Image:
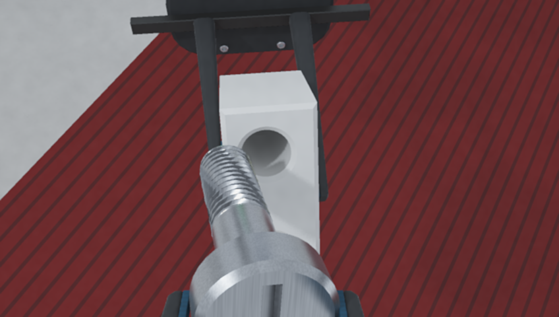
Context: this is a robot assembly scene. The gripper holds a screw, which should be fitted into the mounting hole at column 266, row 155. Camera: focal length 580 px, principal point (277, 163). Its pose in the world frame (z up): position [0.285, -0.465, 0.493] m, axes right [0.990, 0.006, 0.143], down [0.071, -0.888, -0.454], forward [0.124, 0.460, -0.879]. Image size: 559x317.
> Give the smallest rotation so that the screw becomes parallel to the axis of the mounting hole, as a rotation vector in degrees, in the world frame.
[-4, -5, -6]
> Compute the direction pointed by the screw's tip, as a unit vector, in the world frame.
[-0.13, 0.80, -0.59]
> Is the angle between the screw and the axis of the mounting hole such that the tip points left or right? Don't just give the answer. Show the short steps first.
Tip at (225, 167)
50 mm back along its center line: (246, 242)
If it were straight, that would be at (226, 232)
The difference has a component of 18.8 px right
At about 3.31 px/mm, that's 18.8 / 3.31 = 5.7 mm
Its tail end leans asin(5.7 / 50) = 7° that way, so its tip points left
Final answer: left
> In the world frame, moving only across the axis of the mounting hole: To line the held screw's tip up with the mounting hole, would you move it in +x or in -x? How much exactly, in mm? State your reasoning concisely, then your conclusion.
Move right ≈ 16.4 mm, along [0.98, 0.12, 0.14]
Move away from the camera ≈ 0.7 mm, along [0.19, -0.63, -0.75]
x: 16.4 × 0.98 + 0.7 × 0.19 = 16.2 mm
Final answer: 16.2 mm +x
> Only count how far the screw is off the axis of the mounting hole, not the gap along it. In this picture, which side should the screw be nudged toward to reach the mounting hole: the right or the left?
It should be nudged toward the right.
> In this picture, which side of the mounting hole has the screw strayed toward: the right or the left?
It has strayed toward the left.
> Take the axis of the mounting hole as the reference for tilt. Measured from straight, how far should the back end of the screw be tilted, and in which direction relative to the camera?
5°, toward the camera
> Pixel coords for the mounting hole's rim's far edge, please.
(268, 178)
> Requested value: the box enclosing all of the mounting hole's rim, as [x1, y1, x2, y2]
[241, 131, 291, 178]
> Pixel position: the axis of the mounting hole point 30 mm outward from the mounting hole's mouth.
(272, 187)
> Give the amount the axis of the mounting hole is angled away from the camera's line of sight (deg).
22
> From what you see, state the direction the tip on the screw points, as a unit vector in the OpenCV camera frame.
[-0.21, -0.45, 0.87]
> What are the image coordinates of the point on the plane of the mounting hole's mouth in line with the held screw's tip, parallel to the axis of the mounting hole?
(225, 157)
